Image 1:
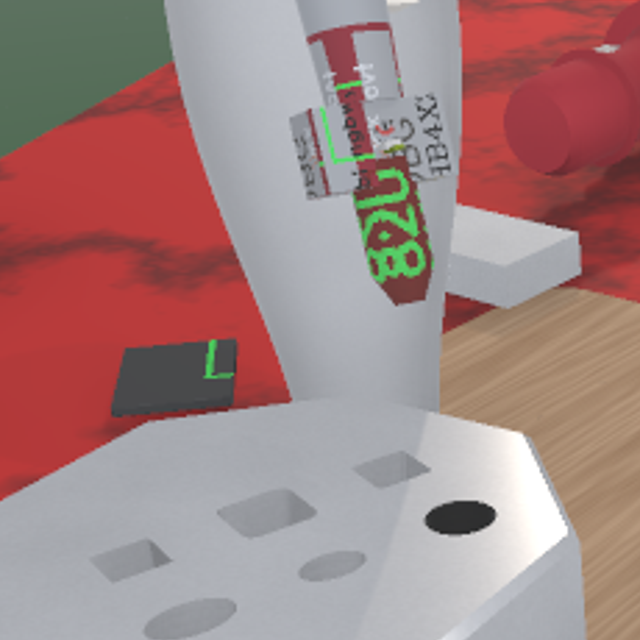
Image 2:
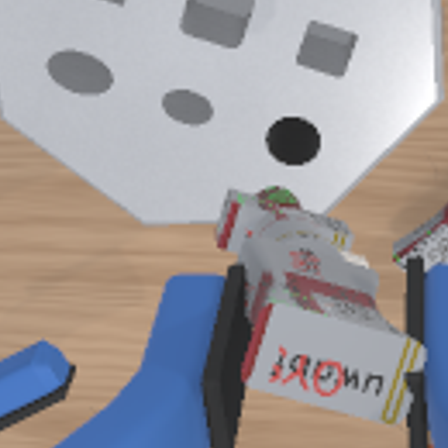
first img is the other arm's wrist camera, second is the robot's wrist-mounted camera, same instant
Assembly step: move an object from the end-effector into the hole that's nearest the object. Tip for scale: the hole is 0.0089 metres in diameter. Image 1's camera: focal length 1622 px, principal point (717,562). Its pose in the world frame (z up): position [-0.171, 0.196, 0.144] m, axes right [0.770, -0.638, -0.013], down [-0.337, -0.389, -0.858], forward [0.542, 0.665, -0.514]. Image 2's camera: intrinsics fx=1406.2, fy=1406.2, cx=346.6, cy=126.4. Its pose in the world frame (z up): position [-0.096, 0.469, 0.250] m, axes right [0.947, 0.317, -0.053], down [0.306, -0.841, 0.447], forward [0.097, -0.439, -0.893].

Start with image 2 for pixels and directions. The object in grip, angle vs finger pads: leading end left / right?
Left
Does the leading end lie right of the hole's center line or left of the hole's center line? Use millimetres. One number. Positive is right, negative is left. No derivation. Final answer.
-1.2
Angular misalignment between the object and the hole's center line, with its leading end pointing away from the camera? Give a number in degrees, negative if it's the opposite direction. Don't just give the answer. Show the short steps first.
Leading end at (272,207)
50 mm back along its center line: (306,292)
If it were straight, that would be at (229,421)
The difference has a component of 122.3 px towards the camera
At about 7.1 px/mm, that's 122.3 / 7.1 = 17.2 mm
Its tail end leans asin(17.2 / 50) = 20° that way, so its leading end points away from the camera
Final answer: 20
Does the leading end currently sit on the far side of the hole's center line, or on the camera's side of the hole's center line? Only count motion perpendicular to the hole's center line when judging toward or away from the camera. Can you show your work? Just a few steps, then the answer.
Image 2: leading end at (272,207), hole at (293,141)
Image 1: leading end at (410,302), hole at (460,517)
Let g be the gap along the axis, d the offset away from image 2's camera, and s the offset to the right in image 2
s ≈ -1.2 mm
In image 2 it looks 10.2 mm out along the axis: 0.46 g + 0.89 d = 10.2
In image 1 it looks 26.6 mm out along the axis: 0.88 g - 0.39 d + 0.29 s = 26.6
Solving: g = 29.0 mm, d = -3.6 mm
Final answer: Camera's side
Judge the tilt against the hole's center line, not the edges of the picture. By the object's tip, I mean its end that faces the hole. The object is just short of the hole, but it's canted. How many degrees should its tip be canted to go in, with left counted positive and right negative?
-7°
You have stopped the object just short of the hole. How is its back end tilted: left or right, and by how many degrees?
Right, 7°
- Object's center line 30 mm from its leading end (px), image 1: (352,50)
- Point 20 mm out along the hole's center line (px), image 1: (445,376)
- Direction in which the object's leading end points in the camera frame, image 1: [0.19, 0.96, 0.21]
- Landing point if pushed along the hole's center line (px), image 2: (290,120)
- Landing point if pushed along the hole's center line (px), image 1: (434,511)
